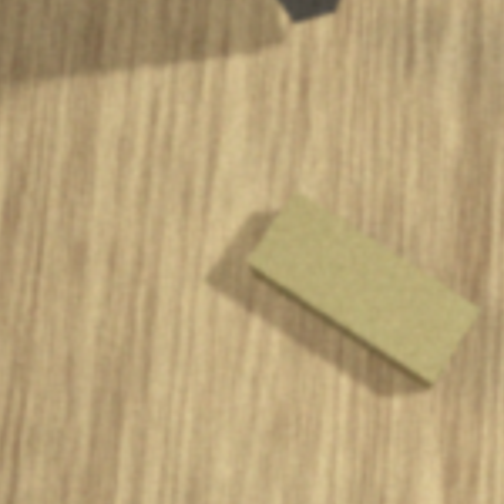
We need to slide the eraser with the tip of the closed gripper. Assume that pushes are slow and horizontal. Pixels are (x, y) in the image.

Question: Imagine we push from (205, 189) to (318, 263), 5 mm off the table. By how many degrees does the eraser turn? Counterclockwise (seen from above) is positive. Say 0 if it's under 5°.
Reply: 0
